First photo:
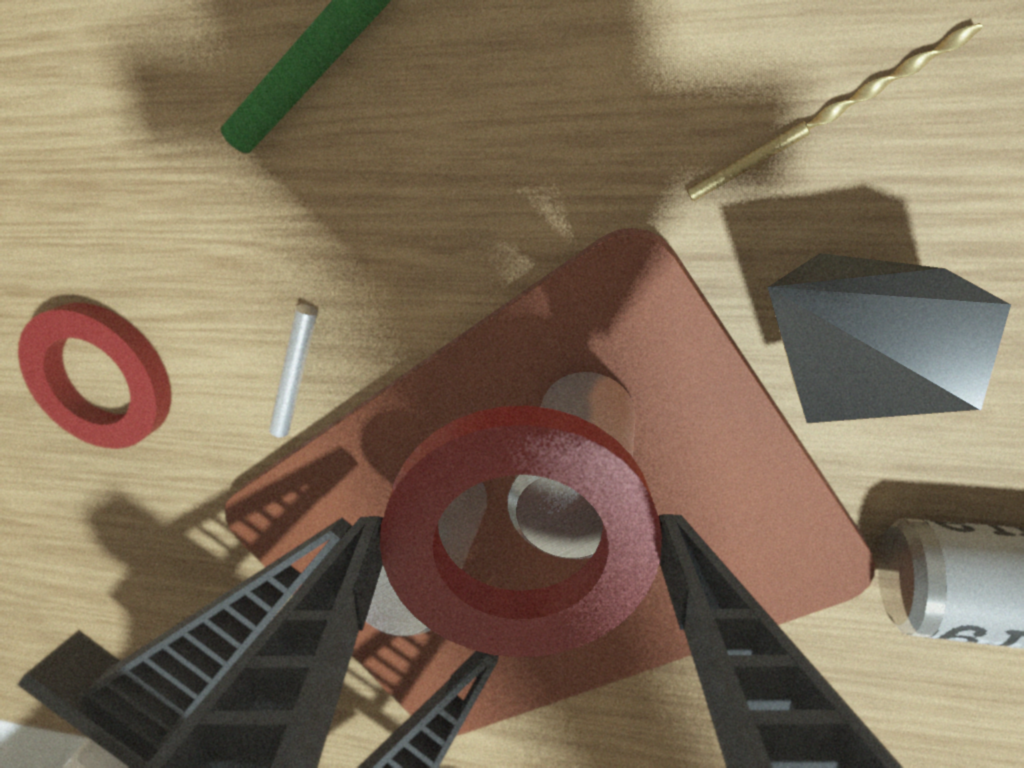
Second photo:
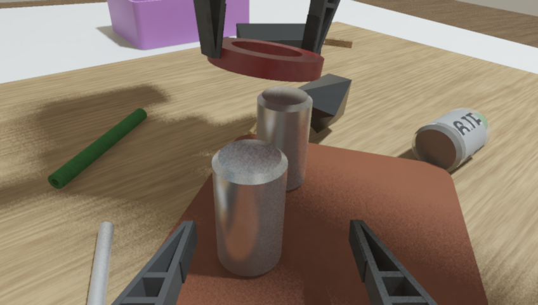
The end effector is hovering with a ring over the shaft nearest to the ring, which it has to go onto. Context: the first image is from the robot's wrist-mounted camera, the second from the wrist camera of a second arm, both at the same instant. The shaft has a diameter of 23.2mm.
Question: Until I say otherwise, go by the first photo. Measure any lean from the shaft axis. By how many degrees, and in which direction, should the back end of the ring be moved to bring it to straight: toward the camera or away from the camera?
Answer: 5°, away from the camera

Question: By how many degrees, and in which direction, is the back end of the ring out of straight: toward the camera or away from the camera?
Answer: 5°, toward the camera

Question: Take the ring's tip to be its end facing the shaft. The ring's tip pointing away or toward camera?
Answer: away

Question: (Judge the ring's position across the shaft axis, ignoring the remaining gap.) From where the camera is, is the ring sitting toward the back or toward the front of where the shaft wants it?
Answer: front

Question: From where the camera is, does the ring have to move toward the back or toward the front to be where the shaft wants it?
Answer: back

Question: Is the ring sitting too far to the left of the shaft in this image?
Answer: Yes

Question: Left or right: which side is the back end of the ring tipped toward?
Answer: Right
